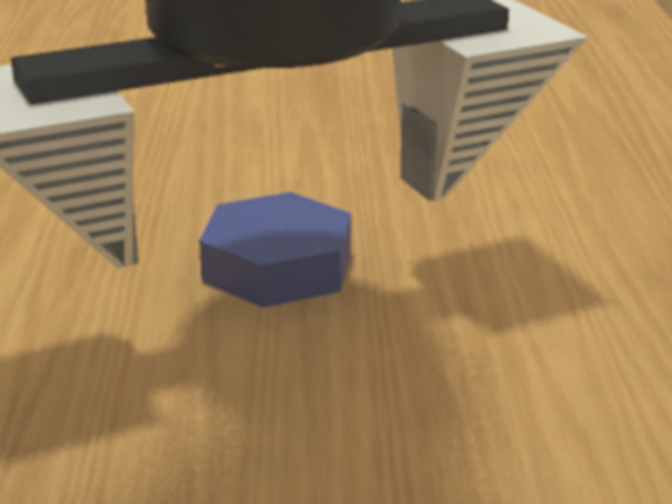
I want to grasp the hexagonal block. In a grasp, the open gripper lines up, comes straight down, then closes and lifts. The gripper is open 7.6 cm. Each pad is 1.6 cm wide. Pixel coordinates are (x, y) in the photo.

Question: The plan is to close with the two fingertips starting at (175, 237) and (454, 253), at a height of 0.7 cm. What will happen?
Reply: It's held firmly, and lifts cleanly.
